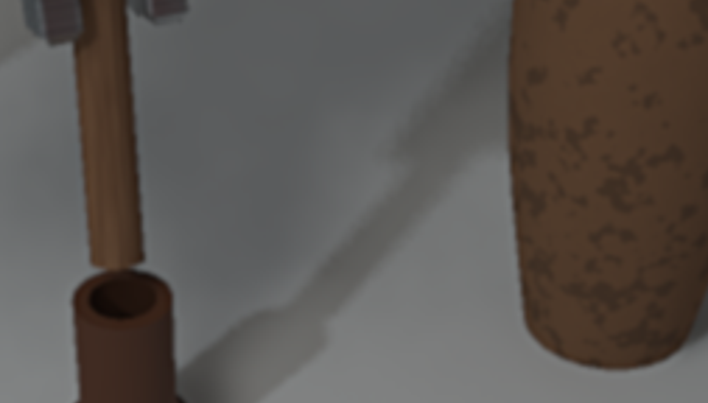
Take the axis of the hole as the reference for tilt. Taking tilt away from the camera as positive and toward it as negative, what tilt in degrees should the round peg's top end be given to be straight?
-18°
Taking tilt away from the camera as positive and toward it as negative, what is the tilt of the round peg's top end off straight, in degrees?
+18°
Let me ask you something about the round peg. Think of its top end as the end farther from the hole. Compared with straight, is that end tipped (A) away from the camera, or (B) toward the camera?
A
